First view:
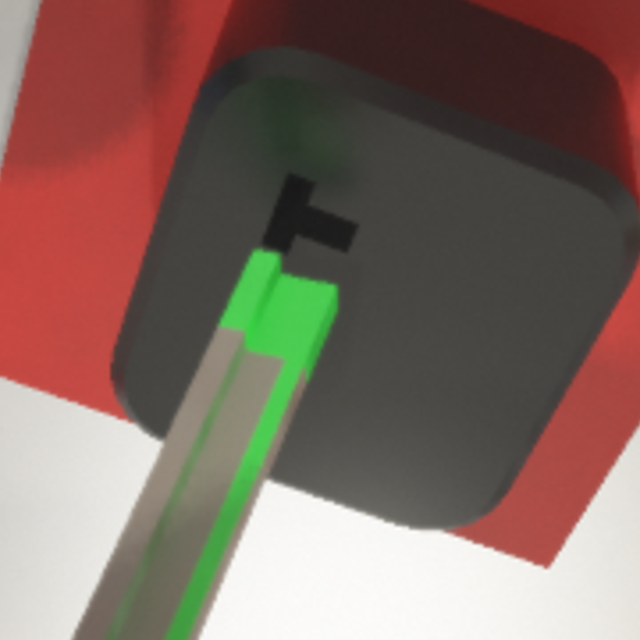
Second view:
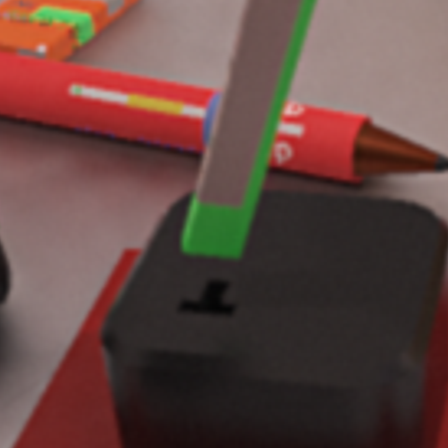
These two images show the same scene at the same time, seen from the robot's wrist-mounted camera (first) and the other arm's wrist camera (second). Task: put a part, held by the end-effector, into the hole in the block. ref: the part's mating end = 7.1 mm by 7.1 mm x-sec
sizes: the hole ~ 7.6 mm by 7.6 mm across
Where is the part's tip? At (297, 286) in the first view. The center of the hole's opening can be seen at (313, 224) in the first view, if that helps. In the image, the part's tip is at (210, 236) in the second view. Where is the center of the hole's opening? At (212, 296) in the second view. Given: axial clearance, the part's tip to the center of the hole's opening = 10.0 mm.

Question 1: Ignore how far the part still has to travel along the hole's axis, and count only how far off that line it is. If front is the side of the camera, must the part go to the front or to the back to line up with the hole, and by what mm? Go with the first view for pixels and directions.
To the front, 0.7 mm.

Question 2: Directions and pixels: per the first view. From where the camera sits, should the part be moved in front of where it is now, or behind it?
in front

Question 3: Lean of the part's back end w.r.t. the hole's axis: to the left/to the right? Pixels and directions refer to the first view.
Left

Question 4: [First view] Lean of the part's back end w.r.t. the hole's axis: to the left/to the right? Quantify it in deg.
9° left

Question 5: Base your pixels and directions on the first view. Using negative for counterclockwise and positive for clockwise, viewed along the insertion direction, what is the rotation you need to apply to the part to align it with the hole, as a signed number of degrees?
+18°

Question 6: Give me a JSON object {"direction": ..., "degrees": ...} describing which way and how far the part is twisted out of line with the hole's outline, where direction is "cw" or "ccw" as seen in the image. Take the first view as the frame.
{"direction": "ccw", "degrees": 18}

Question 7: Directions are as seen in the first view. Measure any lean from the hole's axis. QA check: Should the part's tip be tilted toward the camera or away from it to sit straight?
The tip should be tilted 18° away from the camera.
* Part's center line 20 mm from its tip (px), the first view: (219, 465)
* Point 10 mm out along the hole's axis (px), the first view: (302, 279)
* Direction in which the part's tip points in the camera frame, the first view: [0.31, -0.80, 0.51]
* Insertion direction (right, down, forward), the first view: [0.11, -0.65, 0.75]
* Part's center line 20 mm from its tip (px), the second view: (242, 121)
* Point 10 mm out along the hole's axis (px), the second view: (204, 235)
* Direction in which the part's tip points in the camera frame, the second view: [-0.29, 0.67, 0.68]
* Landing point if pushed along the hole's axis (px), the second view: (217, 297)
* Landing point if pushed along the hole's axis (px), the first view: (309, 231)

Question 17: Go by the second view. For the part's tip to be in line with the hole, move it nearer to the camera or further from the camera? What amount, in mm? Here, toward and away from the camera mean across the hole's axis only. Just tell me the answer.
0.4 mm further
